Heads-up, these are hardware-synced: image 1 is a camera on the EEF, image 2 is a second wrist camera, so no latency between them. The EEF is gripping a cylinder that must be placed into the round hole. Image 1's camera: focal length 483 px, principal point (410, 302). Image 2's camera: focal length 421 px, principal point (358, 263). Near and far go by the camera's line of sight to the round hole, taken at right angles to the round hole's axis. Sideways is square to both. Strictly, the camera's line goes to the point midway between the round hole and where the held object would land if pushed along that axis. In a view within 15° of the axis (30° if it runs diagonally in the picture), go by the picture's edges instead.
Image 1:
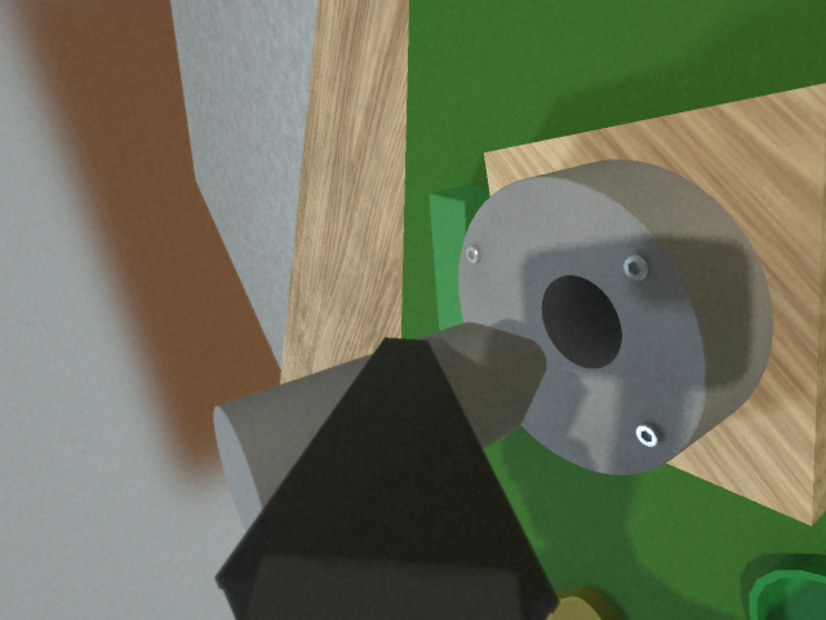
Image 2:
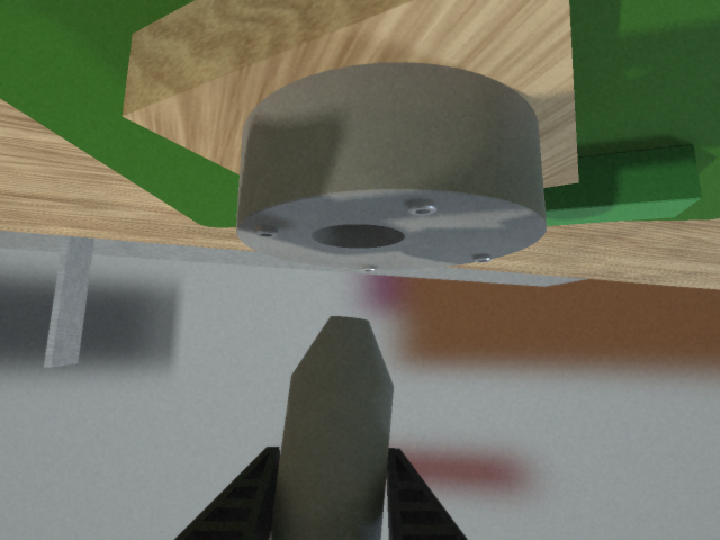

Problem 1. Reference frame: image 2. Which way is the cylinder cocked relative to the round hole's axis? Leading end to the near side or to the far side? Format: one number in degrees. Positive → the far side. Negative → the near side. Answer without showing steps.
1
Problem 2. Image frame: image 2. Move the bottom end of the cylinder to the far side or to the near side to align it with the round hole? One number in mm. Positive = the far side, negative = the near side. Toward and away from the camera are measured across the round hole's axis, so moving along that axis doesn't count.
5
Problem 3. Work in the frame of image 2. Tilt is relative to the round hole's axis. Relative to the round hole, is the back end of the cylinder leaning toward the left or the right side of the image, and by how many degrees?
Toward the left side, 6 degrees
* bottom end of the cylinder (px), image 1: (529, 358)
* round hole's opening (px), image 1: (578, 322)
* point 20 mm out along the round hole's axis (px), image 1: (527, 346)
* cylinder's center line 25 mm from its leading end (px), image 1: (454, 391)
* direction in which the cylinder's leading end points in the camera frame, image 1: [0.81, -0.23, 0.54]
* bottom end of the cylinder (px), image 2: (349, 318)
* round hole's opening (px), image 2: (358, 237)
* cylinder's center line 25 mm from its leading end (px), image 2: (339, 412)
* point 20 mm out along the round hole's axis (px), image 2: (357, 303)
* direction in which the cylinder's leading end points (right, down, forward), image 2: [0.11, -0.97, 0.22]
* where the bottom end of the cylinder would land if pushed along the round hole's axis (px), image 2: (350, 232)
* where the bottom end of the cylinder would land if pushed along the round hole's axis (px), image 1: (594, 327)
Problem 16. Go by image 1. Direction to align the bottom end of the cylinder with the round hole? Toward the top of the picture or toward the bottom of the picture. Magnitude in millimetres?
up, 3 mm
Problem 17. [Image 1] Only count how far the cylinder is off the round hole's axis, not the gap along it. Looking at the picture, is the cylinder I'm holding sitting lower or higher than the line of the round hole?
lower
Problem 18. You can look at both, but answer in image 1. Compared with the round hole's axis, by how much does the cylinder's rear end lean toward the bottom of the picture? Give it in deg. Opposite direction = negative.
-2
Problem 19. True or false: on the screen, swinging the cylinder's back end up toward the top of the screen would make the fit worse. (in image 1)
True
